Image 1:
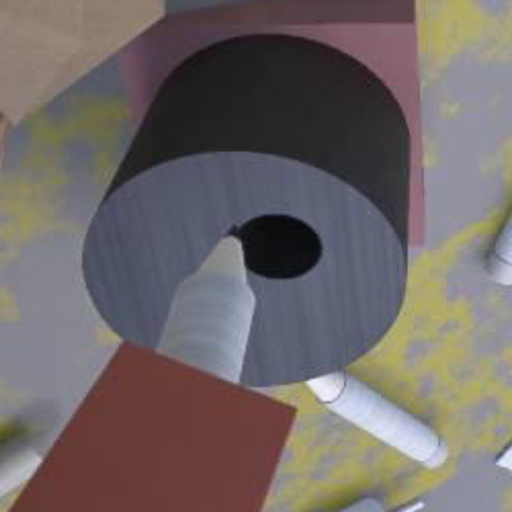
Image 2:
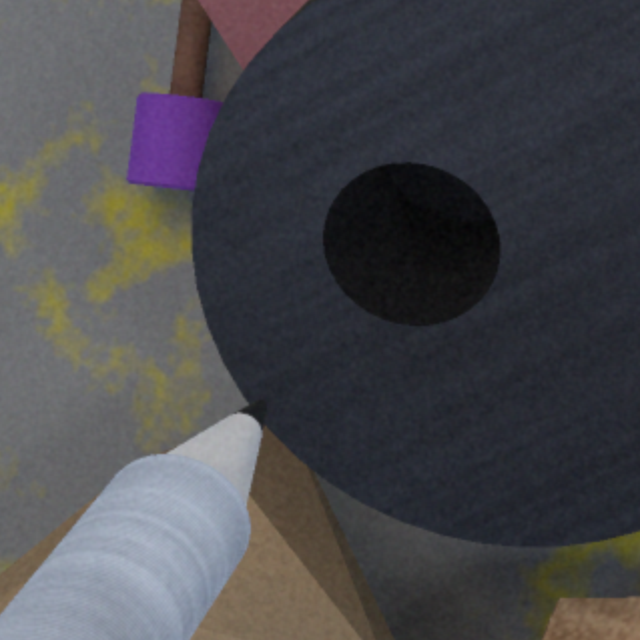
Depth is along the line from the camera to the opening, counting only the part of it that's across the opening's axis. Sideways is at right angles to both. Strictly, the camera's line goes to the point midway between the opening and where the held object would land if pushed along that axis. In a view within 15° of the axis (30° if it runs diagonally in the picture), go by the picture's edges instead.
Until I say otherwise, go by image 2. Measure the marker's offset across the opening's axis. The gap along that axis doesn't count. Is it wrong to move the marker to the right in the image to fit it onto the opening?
No
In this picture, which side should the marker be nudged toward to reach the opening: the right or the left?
It should be nudged toward the right.
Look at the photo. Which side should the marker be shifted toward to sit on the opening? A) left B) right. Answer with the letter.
B
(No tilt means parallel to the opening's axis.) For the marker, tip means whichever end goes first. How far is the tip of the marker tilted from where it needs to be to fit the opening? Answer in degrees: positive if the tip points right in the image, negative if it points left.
+3°
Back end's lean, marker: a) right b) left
b
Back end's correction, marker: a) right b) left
a
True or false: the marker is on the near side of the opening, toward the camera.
False
